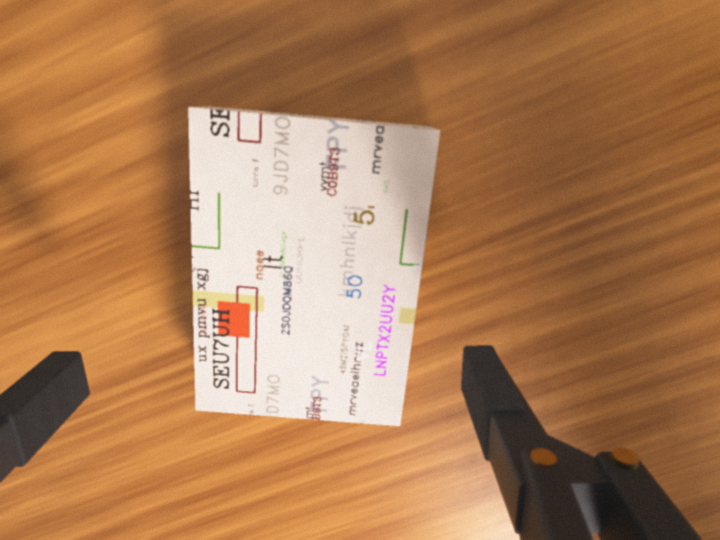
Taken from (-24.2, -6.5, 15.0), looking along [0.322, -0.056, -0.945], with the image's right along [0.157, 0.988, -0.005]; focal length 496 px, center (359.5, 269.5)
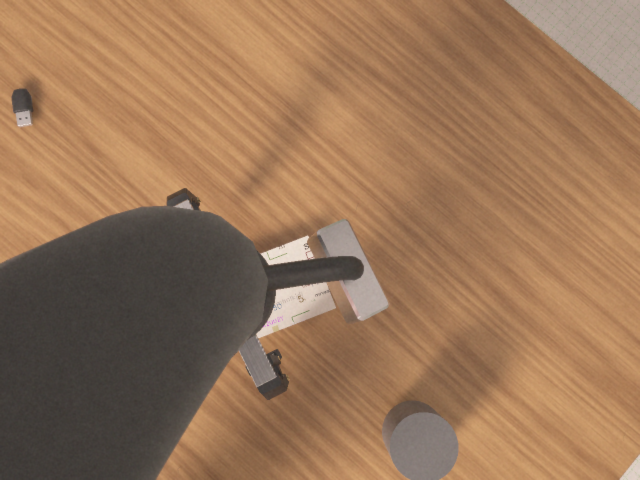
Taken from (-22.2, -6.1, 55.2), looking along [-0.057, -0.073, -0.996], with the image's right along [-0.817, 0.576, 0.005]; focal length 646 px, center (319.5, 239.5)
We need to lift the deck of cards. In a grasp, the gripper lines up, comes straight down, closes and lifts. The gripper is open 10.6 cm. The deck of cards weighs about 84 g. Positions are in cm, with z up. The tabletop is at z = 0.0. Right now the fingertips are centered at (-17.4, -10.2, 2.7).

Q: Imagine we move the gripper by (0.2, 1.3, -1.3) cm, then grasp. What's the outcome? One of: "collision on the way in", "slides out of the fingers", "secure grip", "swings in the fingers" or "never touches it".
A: secure grip

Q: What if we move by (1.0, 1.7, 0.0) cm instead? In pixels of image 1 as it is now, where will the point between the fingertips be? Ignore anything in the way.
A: (338, 393)

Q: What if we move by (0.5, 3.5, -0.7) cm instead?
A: (397, 357)

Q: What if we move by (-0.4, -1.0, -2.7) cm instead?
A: (254, 323)
